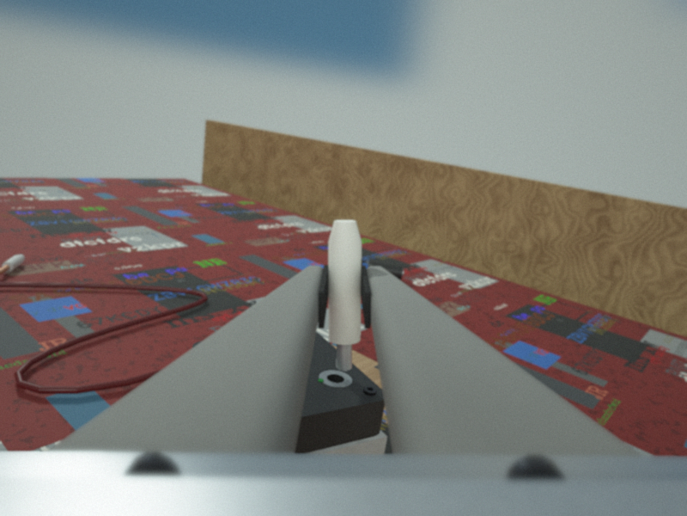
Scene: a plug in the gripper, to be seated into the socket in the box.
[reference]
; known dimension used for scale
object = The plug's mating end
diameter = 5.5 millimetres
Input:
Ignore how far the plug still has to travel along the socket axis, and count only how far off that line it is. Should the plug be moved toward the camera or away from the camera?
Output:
toward the camera
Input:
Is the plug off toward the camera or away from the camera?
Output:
away from the camera
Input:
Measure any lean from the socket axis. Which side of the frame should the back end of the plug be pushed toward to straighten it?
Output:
Right
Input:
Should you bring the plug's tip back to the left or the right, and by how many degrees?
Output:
The left, 8°
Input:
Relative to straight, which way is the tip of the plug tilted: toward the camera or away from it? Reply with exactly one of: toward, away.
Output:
toward
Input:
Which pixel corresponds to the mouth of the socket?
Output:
(335, 378)
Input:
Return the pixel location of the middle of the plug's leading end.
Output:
(344, 369)
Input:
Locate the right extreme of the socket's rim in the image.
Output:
(344, 379)
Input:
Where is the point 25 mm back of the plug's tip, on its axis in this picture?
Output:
(344, 300)
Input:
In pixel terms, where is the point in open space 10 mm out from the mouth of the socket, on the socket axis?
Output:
(339, 352)
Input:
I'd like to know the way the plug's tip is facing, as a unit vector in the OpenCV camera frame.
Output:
[-0.01, 0.98, 0.17]
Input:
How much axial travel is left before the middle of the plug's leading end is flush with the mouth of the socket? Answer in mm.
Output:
3 mm
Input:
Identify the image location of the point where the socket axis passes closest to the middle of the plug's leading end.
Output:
(336, 370)
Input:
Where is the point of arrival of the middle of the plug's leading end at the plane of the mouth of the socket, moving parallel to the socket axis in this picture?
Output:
(343, 377)
